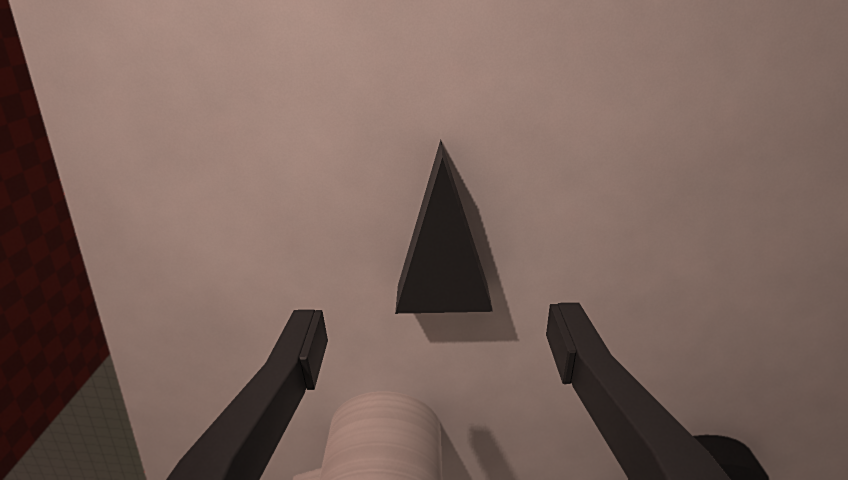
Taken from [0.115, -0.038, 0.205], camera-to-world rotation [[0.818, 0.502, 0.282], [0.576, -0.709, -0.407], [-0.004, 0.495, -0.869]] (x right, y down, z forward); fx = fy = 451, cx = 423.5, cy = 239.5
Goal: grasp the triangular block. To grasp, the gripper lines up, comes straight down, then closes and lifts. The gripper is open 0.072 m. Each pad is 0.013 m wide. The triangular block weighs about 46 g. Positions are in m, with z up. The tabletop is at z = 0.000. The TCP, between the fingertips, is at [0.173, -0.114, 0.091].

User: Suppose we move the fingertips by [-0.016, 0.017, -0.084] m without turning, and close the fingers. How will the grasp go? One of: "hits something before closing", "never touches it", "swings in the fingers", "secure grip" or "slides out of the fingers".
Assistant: secure grip

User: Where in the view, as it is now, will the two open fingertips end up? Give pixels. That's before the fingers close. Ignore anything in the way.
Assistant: [347, 165] and [504, 160]

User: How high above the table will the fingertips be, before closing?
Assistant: 0.007 m
